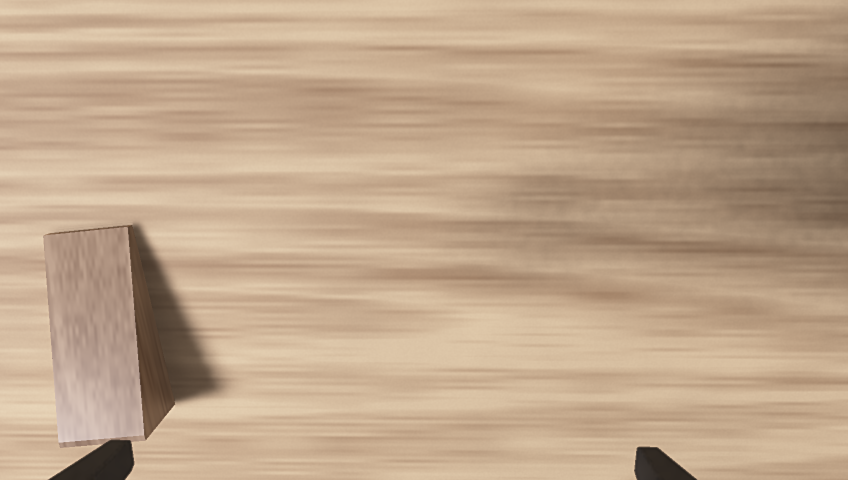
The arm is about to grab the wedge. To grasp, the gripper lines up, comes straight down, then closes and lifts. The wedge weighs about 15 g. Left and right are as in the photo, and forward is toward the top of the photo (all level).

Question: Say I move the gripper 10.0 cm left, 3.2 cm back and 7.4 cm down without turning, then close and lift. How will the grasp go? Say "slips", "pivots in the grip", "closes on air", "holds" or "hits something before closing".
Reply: holds

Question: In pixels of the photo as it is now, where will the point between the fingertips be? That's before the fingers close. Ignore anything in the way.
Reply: (112, 403)

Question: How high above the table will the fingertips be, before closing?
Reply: 0.9 cm
